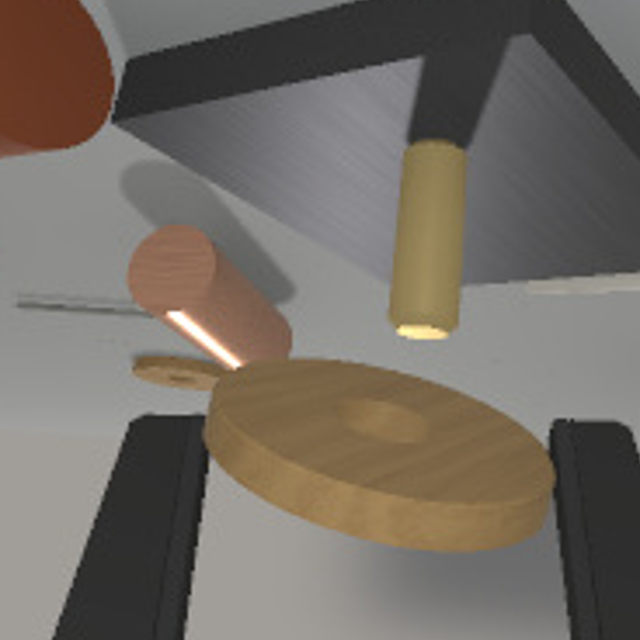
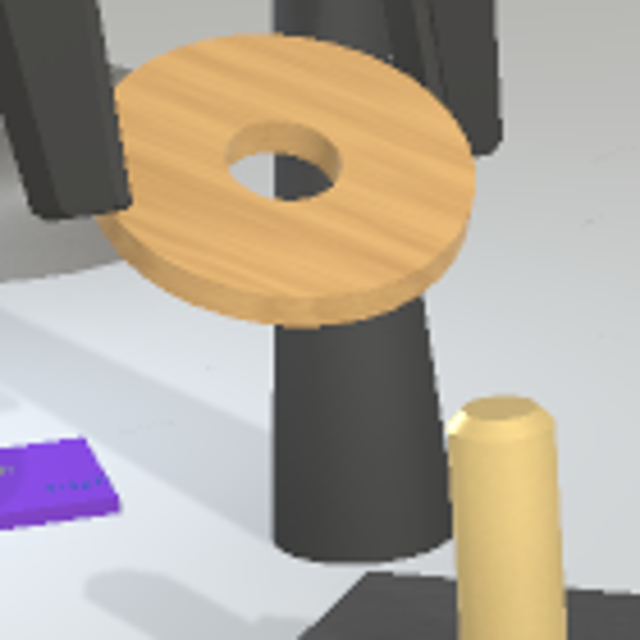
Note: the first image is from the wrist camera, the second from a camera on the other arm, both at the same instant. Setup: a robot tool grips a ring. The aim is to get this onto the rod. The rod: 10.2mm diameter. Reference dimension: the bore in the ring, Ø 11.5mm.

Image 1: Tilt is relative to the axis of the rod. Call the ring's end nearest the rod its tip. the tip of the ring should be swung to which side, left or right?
left
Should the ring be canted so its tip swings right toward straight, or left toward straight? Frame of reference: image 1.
Left
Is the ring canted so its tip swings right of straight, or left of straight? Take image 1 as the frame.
Right
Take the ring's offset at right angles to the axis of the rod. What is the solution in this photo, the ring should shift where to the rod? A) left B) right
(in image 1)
B
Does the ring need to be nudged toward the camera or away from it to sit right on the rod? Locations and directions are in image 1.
Away from it
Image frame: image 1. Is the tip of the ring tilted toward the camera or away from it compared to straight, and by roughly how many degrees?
Toward the camera, 28°
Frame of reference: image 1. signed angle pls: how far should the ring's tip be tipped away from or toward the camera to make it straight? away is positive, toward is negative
+28°
